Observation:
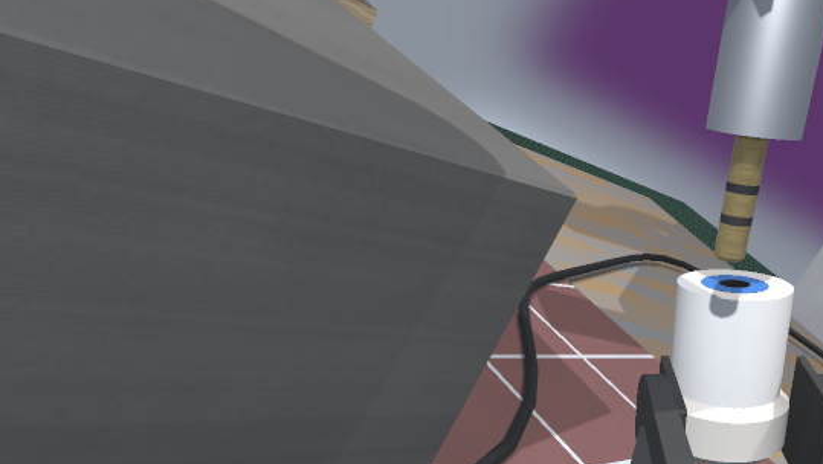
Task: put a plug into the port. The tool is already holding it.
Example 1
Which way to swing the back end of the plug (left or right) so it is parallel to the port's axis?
Left
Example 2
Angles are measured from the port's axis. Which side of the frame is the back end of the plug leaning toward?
Right
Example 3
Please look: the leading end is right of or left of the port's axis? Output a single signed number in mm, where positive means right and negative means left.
-1.1
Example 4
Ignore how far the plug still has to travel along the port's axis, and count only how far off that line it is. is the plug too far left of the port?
yes
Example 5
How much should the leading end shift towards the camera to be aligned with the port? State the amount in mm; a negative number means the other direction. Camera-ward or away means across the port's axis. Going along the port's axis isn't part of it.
-16.4
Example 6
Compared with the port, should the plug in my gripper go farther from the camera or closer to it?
It should go farther from the camera.
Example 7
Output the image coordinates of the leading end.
(728, 259)
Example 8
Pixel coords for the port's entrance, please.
(734, 284)
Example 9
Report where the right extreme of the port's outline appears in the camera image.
(750, 285)
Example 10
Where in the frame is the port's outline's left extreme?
(718, 282)
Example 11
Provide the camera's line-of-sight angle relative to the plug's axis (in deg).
77
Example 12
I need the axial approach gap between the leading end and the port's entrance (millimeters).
7.2
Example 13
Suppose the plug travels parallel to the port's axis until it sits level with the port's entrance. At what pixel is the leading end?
(722, 319)
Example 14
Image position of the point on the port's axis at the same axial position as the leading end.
(740, 231)
